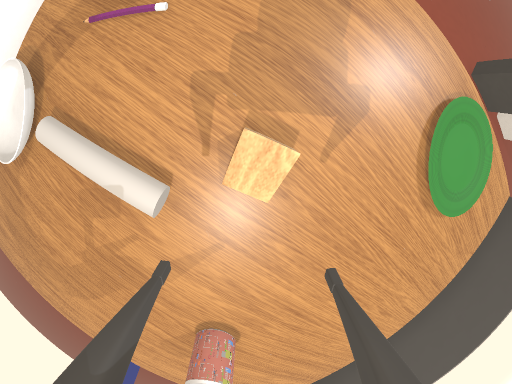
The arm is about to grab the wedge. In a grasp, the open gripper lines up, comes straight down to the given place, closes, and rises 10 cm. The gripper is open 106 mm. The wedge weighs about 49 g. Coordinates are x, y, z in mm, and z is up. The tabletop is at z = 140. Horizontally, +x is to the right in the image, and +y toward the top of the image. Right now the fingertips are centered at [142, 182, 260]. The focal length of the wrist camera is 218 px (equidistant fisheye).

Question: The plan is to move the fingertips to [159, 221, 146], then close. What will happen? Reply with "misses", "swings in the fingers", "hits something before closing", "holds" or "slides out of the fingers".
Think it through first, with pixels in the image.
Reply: Open fingertips: [216, 171] and [313, 176]
Their height above the table: 6 mm
Way in: clear.
The fingers overlap it by 18 mm from their tips.
Width at the pads: 58 mm
Once gripped, the pads press on it about 10° from head-on.
Weight: about 49 g
Center of mass: [261, 160], 15 mm horizontally from the middle of where it's gripped
The pads can hold that.
Answer: holds

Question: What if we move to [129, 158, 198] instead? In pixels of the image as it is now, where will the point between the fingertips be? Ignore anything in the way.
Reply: [236, 250]

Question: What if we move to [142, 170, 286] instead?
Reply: [247, 313]

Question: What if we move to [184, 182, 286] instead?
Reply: [318, 297]
